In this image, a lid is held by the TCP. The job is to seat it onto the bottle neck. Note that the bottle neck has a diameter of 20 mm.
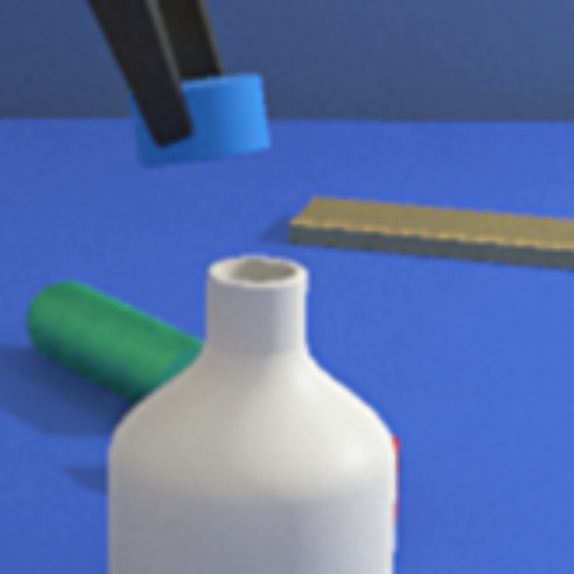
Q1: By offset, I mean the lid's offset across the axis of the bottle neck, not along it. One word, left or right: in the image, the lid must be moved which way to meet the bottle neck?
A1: right
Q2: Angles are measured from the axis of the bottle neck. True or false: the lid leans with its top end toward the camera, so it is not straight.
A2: False
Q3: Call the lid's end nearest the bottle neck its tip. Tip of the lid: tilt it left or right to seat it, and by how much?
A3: Left by 9.0°
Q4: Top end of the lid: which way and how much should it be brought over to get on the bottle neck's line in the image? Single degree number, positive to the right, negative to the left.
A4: 9.0°
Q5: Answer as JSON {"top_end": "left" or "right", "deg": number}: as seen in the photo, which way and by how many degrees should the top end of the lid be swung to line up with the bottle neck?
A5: {"top_end": "right", "deg": 9.0}
